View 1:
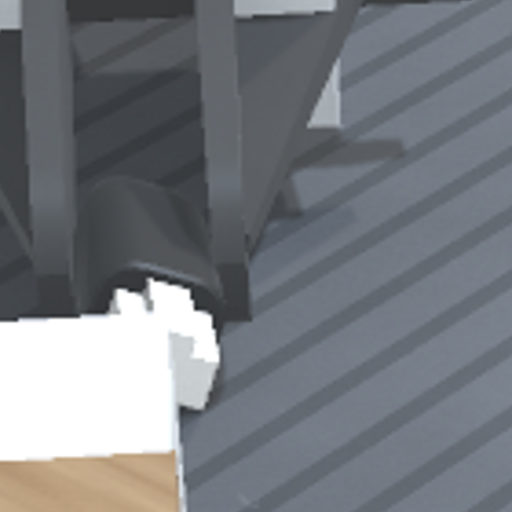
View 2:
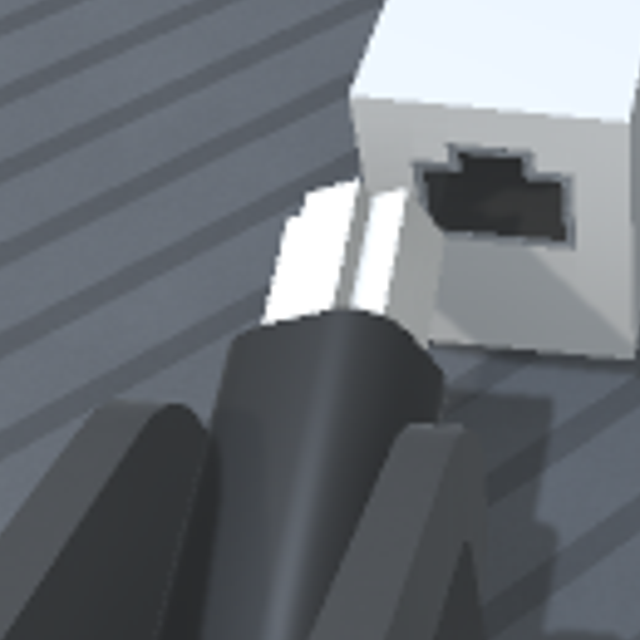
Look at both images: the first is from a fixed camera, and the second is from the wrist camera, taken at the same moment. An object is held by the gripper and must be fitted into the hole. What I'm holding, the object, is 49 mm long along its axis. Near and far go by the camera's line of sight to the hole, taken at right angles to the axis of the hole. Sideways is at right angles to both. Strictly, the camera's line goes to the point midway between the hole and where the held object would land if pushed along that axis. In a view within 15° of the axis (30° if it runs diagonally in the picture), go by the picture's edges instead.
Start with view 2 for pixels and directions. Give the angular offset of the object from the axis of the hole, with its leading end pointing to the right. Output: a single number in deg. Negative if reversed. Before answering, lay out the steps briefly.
Leading end at (367, 225)
30 mm back along its center line: (307, 521)
If it were straight, that would be at (271, 498)
The difference has a component of 41.3 px to the right
At about 13.7 px/mm, that's 41.3 / 13.7 = 3.0 mm
Its tail end leans asin(3.0 / 30) = 6° that way, so its leading end points to the left
=> -6
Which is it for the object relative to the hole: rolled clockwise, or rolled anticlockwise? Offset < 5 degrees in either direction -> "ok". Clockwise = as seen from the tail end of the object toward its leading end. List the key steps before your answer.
Across its leading end, its midline runs from (309, 239) to (427, 211)
Matched to the hole, that would run from (300, 222) to (435, 228)
So it's rolled about 22° anticlockwise
=> anticlockwise
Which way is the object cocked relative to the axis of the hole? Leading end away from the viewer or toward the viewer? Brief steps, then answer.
If it were straight, the object would be seen about 46° from end-on
It's seen about 50° from end-on
Its tail end leans 50 - 46 = 4° away from the viewer, so its leading end points toward the viewer
=> toward
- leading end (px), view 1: (163, 373)
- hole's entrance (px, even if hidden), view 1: (75, 403)
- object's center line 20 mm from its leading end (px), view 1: (151, 310)
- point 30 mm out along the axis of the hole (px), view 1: (78, 284)
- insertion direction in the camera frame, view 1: [0.10, 0.54, -0.84]
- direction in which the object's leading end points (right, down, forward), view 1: [0.18, 0.45, -0.87]
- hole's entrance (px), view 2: (495, 205)
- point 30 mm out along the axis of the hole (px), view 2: (420, 467)
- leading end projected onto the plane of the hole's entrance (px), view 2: (380, 189)
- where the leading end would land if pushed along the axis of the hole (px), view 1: (163, 392)
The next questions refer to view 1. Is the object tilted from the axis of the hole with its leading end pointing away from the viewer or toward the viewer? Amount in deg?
toward, 6 degrees
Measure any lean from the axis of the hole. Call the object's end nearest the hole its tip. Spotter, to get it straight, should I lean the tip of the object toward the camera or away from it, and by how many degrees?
Away from the camera, 6°
